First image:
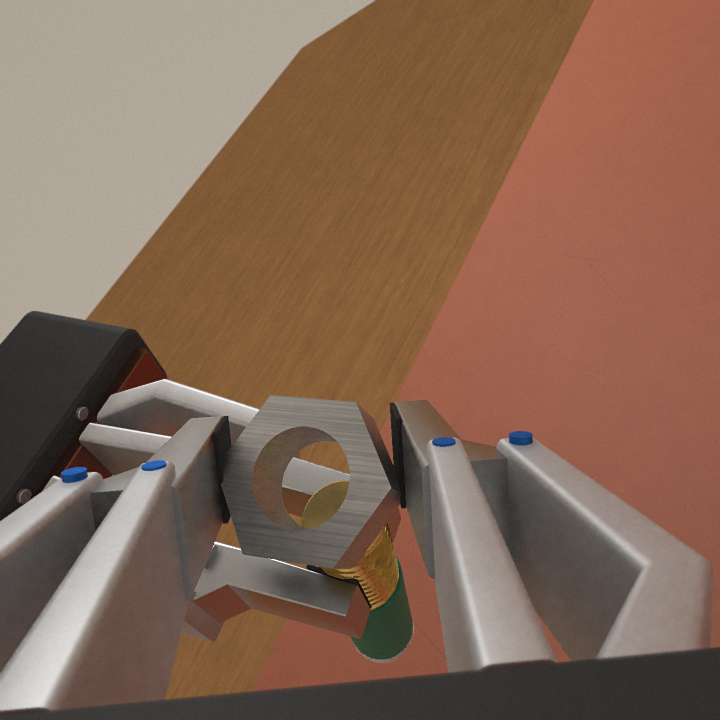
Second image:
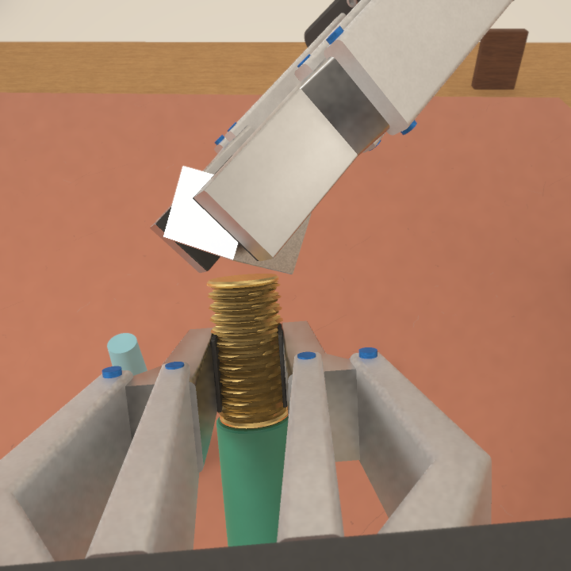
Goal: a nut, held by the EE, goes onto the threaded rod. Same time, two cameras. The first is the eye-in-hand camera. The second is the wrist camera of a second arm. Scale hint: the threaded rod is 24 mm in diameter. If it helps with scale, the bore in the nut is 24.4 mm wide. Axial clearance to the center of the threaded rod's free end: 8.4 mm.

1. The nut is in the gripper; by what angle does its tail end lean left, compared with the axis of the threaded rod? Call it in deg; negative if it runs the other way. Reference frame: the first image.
13
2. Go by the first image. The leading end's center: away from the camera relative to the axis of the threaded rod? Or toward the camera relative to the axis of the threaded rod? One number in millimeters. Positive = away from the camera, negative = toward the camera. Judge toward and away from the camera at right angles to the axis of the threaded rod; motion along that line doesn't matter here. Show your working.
The first image: leading end at (324, 486), threaded rod at (342, 517)
The second image: leading end at (227, 253), threaded rod at (242, 277)
Let g be the gap along the axis, d the offset away from the first image's camera, and s the offset to the right in the first image
s ≈ -1.6 mm
In the first image it looks 9.4 mm out along the axis: 0.43 g + 0.9 d + 0.01 s = 9.4
In the second image it looks 7.8 mm out along the axis: 1.0 g - 0.06 d + 0.08 s = 7.8
Solving: g = 8.3 mm, d = 6.5 mm
Answer: 6.5
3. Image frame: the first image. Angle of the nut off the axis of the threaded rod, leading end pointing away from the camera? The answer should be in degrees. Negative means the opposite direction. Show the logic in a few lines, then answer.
Leading end at (324, 486)
20 mm back along its center line: (300, 477)
If it were straight, that would be at (310, 448)
The difference has a component of 20.2 px toward the camera
At about 3.6 px/mm, that's 20.2 / 3.6 = 5.6 mm
Its tail end leans asin(5.6 / 20) = 16° that way, so its leading end points away from the camera
Answer: 16
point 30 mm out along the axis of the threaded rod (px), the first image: (324, 464)
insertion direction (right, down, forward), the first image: [0.13, 0.61, 0.78]
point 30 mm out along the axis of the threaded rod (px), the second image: (234, 182)
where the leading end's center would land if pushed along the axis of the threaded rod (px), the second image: (229, 280)
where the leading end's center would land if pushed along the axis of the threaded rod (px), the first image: (329, 499)
